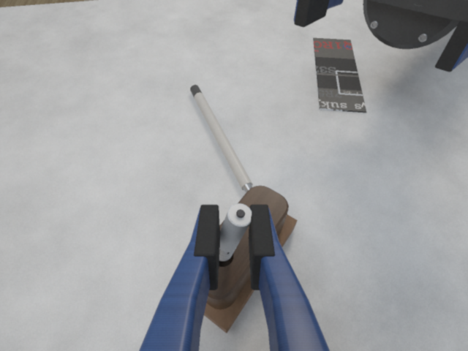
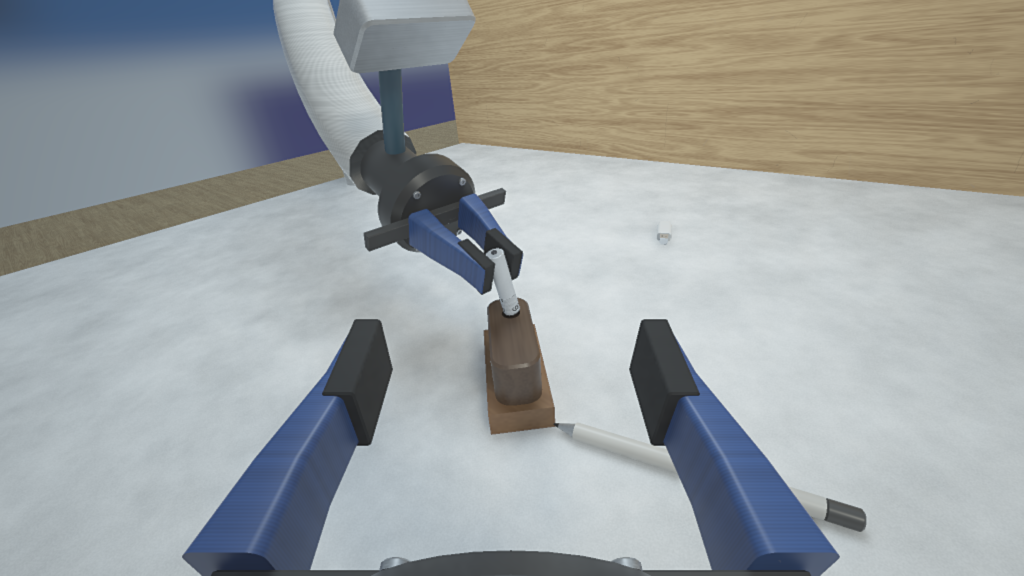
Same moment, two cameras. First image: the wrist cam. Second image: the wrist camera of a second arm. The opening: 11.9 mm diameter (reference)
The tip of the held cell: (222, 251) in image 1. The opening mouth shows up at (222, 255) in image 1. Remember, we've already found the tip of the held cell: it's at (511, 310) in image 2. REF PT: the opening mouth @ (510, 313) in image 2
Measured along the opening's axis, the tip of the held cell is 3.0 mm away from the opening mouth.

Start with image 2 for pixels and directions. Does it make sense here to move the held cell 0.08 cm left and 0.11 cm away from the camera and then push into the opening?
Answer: Not yet. Tilt the held cell's upper end 9° right and 7° away from the camera, pivoting on its bottom. Then make that move, and slide it straight in.
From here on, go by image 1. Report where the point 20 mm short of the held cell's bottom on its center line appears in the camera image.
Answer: (229, 237)
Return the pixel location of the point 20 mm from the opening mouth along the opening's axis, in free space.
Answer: (221, 241)
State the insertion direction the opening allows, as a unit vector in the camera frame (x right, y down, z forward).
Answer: [0.00, 0.56, 0.83]
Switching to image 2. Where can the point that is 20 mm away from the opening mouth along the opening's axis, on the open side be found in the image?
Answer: (508, 286)
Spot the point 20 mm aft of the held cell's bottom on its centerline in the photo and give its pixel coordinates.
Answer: (504, 285)
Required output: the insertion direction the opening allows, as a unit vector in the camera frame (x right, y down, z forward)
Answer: [0.08, 0.87, 0.49]
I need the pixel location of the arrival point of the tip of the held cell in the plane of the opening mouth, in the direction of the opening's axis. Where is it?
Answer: (512, 314)
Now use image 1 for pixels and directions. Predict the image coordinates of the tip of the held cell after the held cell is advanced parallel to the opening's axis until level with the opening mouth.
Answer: (222, 253)
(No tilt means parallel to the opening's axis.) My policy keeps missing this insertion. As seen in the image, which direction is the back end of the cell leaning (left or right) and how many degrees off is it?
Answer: Right, 11 degrees
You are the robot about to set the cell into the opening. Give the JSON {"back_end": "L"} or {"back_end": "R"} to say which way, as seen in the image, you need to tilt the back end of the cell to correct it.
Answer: {"back_end": "L"}
